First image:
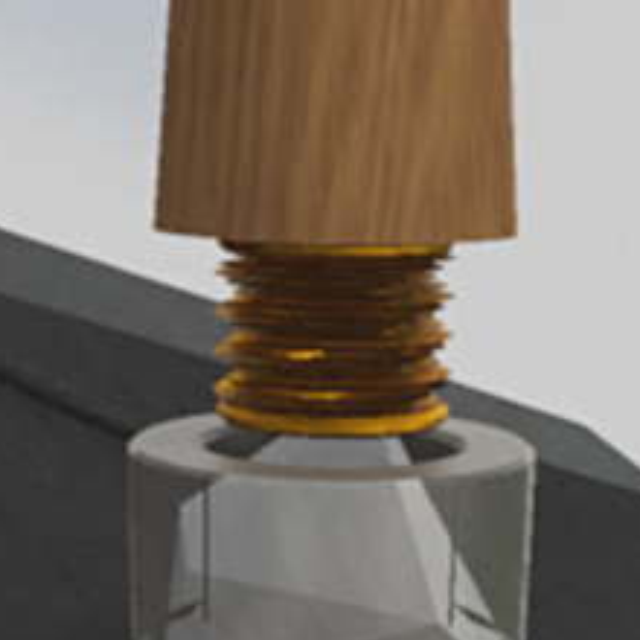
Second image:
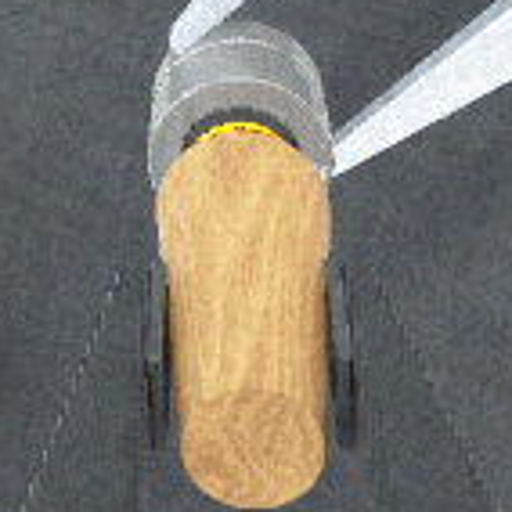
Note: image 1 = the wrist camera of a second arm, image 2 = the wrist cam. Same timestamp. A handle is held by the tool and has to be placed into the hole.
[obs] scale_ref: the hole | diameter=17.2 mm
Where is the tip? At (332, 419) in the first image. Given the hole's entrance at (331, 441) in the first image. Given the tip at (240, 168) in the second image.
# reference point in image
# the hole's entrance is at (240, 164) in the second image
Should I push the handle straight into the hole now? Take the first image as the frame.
Yes. It's lined up and straight, so slide it straight in.
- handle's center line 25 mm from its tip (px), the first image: (339, 18)
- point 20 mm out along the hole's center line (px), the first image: (337, 126)
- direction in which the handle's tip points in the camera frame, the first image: [-0.02, 0.95, 0.32]
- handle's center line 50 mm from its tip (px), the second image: (249, 378)
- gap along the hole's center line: 0.001 m
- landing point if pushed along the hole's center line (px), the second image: (240, 164)
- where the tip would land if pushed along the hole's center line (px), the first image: (331, 441)

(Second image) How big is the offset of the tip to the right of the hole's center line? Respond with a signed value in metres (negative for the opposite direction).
0.000

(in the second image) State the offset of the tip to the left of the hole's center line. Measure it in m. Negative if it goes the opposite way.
0.000
